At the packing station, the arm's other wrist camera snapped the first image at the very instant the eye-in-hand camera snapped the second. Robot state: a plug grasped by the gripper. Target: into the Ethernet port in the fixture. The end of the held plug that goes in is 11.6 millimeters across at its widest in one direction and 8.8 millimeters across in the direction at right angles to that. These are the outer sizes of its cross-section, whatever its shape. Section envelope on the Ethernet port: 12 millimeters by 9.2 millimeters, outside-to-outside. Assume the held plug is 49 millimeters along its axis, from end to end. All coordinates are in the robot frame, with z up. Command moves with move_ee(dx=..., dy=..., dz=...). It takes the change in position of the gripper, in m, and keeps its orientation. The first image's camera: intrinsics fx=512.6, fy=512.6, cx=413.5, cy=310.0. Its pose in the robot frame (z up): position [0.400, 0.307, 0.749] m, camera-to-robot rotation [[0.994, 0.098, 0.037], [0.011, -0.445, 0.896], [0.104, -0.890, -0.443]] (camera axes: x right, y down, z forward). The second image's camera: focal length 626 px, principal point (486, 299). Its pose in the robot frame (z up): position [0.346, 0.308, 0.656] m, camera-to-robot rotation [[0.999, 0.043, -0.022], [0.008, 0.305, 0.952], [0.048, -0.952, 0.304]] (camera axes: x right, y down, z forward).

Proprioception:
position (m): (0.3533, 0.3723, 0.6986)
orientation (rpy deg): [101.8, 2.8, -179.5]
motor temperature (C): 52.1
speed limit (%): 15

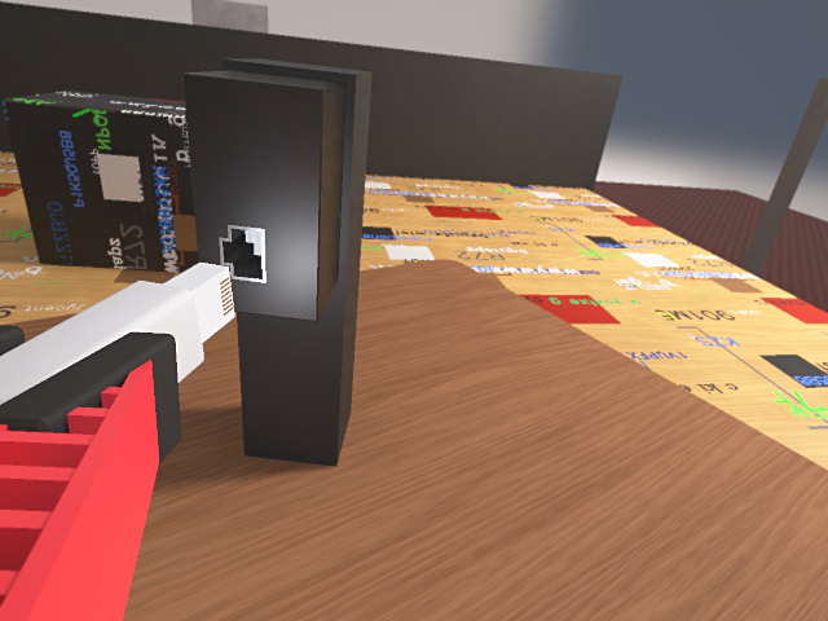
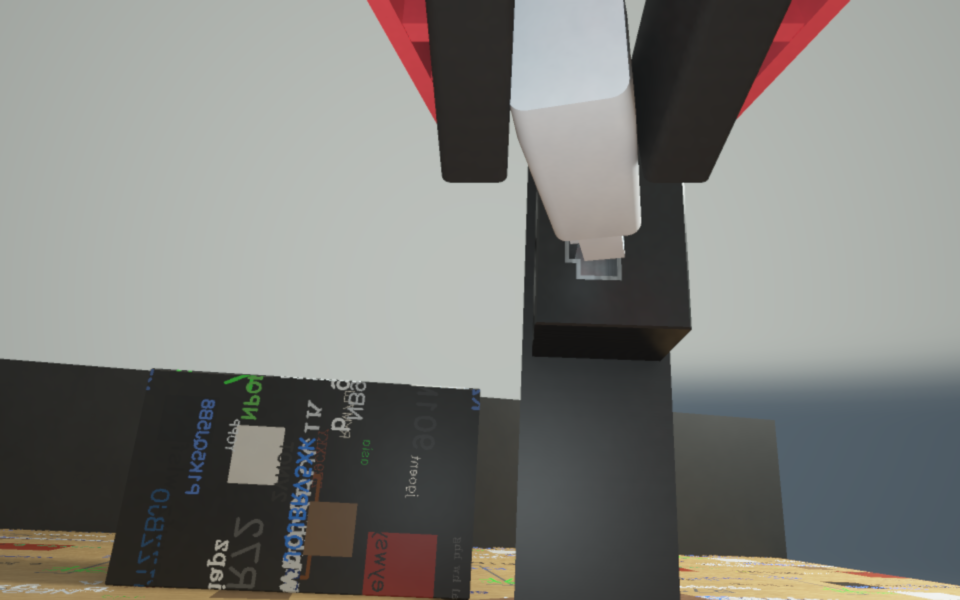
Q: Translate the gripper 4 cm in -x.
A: move_ee(dx=-0.0400, dy=0.0000, dz=0.0000)
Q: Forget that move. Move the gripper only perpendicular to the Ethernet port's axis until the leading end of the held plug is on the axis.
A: move_ee(dx=0.0011, dy=0.0000, dz=0.0027)
